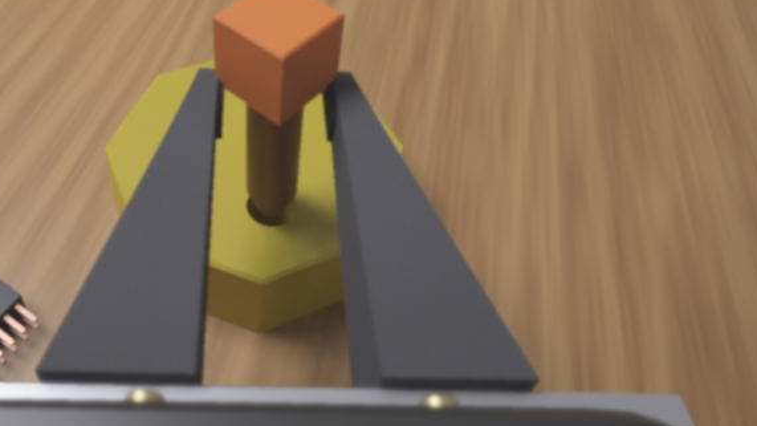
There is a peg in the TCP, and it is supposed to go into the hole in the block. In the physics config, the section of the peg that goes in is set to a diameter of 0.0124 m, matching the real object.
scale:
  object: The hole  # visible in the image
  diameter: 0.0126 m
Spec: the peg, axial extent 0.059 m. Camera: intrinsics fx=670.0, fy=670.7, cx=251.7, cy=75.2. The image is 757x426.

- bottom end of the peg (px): (271, 205)
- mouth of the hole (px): (271, 205)
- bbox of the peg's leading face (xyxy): [257, 194, 284, 216]
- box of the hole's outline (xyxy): [246, 185, 296, 226]
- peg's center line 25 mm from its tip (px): (273, 137)
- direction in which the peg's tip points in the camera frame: [-0.01, 0.74, 0.67]
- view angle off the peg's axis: 37°
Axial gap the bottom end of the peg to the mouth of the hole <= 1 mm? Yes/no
yes
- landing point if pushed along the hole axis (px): (271, 205)
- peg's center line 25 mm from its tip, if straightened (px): (276, 137)
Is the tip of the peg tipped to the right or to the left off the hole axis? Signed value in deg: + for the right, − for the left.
1
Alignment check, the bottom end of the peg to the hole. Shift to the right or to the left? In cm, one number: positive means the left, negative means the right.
-0.01
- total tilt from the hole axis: 1°
